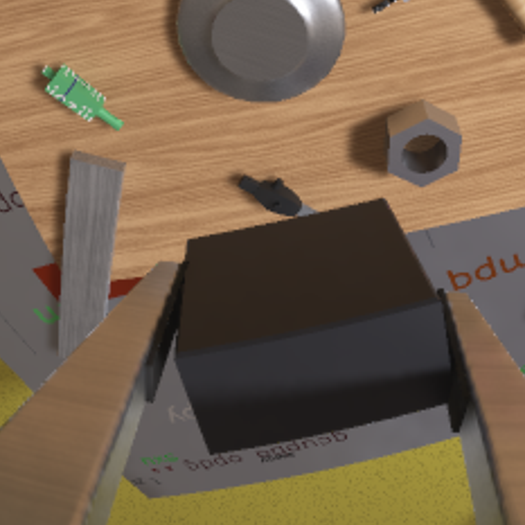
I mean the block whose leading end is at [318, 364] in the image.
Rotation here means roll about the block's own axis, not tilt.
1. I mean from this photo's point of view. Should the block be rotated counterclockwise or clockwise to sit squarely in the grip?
Clockwise
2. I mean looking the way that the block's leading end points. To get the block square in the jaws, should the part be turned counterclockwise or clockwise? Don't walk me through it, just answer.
Clockwise
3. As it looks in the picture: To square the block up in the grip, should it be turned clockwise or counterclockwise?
Clockwise
